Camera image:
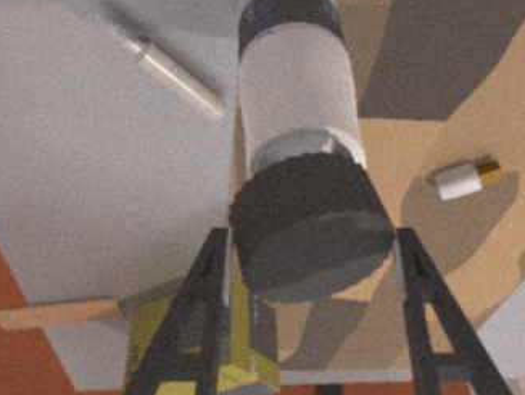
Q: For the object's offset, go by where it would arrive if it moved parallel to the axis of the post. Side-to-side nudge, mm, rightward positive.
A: 3 mm
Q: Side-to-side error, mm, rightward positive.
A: -3 mm
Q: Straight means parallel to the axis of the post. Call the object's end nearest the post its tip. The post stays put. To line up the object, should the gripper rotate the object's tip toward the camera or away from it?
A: Rotate the tip 2° away from the camera.
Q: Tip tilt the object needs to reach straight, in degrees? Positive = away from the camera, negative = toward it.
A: +2°
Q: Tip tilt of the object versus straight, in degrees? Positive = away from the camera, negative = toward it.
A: -2°
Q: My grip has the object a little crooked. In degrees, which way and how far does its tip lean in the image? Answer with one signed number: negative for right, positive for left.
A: 11°
